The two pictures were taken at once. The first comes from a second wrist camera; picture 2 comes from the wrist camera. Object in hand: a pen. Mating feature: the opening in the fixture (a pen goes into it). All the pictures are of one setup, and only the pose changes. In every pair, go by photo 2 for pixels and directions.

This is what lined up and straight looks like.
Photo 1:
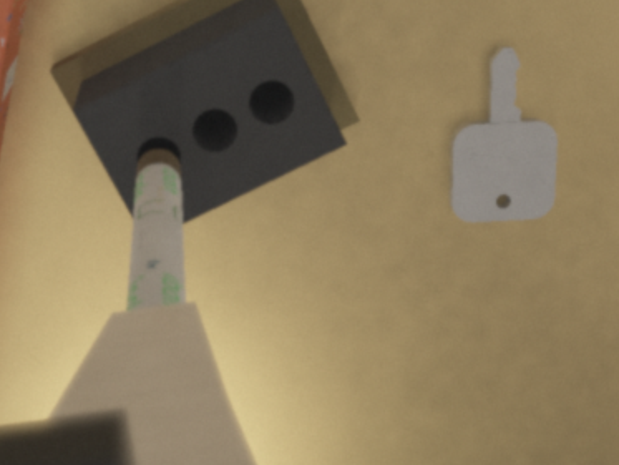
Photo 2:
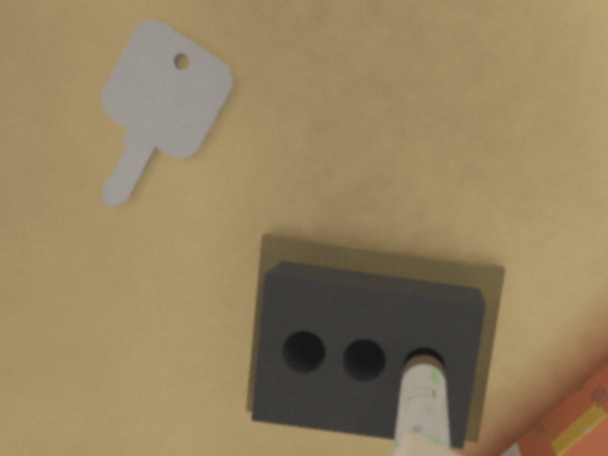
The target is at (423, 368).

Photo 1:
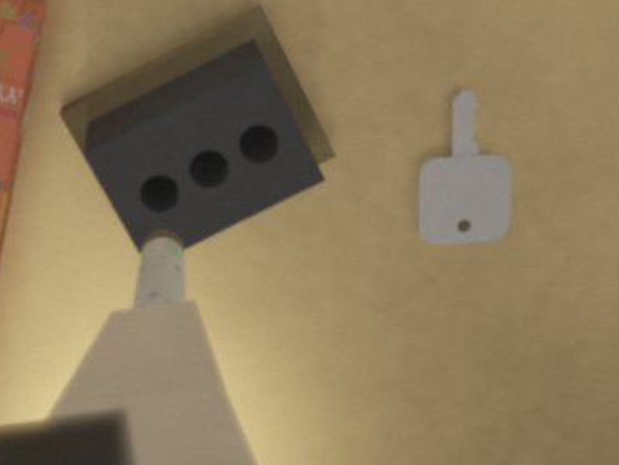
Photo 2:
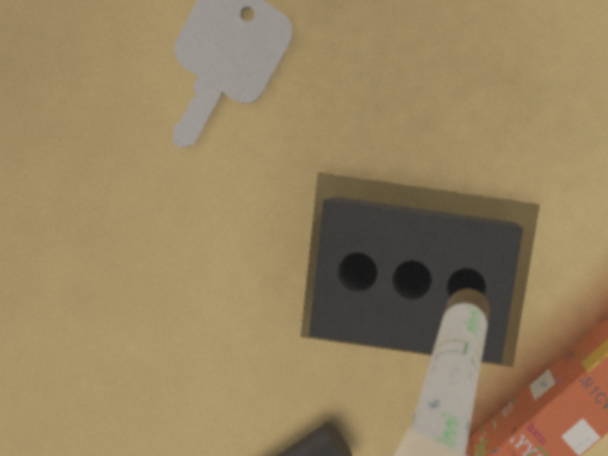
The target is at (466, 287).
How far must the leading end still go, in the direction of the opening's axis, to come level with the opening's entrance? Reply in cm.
3.7 cm

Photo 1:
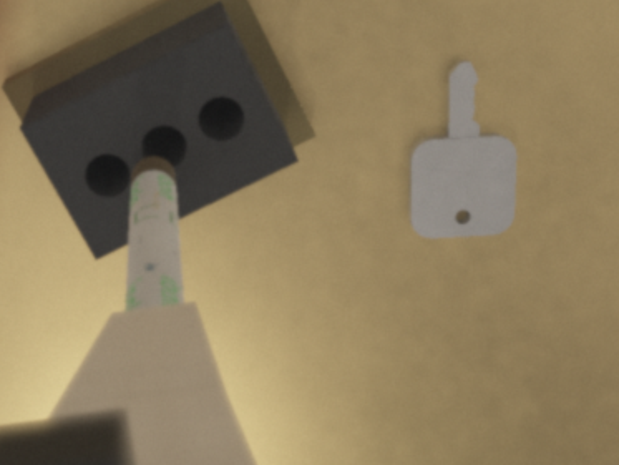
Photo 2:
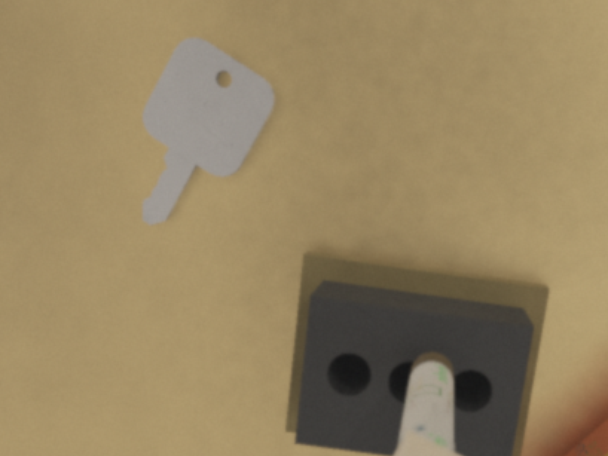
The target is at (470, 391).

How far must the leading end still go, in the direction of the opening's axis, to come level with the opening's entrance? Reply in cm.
0.3 cm
